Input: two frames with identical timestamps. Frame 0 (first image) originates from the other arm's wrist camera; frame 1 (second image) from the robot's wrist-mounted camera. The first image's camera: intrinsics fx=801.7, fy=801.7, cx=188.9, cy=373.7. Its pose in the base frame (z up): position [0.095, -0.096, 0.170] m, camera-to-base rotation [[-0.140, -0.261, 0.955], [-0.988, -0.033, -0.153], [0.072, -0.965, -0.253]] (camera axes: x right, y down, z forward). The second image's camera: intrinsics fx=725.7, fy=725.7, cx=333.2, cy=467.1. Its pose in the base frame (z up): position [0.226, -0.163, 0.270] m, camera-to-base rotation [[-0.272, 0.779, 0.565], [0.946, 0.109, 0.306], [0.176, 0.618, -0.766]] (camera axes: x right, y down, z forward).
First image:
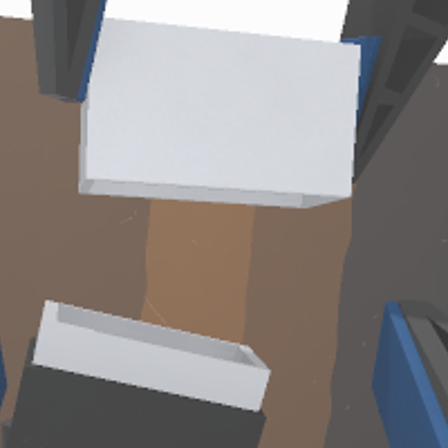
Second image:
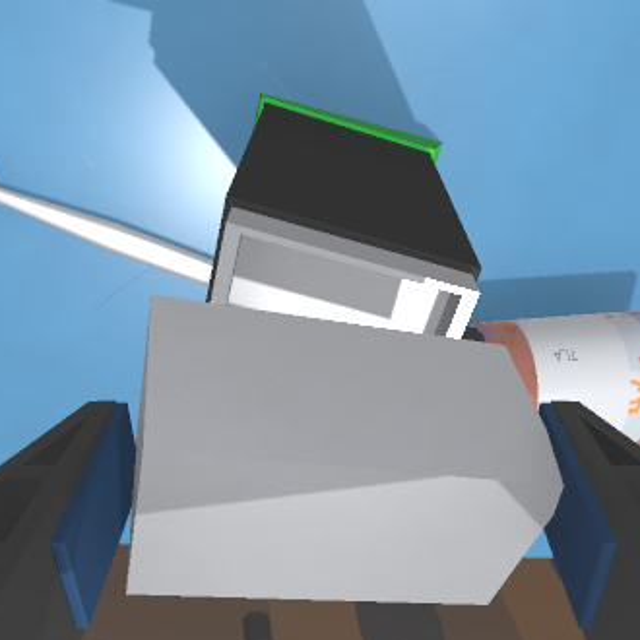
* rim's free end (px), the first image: (154, 334)
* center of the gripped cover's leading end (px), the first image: (208, 195)
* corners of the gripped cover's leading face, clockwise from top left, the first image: (85, 178), (350, 197), (306, 208), (78, 193)
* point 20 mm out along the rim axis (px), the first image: (174, 255)
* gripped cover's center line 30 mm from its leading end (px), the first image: (214, 64)
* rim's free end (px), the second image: (339, 314)
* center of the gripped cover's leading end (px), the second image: (317, 391)
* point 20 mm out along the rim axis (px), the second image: (340, 356)
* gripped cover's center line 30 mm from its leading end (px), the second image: (342, 523)
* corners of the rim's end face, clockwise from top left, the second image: (226, 222), (480, 292), (437, 393), (204, 334)
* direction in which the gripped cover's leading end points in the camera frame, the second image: [-0.14, -0.73, 0.67]
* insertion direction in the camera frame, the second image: [0.00, -0.59, 0.81]
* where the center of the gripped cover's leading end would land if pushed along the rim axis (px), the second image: (320, 308)
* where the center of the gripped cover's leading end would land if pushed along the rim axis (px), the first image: (171, 338)
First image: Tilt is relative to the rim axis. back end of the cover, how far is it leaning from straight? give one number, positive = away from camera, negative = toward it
+7°
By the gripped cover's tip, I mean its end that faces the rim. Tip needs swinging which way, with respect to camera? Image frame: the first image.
Away from the camera.
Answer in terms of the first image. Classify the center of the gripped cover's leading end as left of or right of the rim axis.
right
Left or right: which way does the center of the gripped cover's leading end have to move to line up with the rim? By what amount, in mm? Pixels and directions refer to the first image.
left, 4 mm
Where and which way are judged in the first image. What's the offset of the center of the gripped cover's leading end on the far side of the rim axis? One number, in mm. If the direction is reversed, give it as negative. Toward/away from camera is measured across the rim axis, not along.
1
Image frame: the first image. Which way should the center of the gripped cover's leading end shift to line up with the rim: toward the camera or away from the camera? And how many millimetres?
toward, 1 mm
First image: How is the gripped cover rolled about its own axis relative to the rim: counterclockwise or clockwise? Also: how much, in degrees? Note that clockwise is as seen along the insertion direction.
counterclockwise, 1°
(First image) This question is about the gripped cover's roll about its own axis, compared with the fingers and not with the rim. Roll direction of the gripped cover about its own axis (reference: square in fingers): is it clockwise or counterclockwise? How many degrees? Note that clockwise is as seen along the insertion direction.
clockwise, 15°
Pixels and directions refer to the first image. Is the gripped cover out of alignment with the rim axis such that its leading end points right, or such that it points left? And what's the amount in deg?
right, 12°
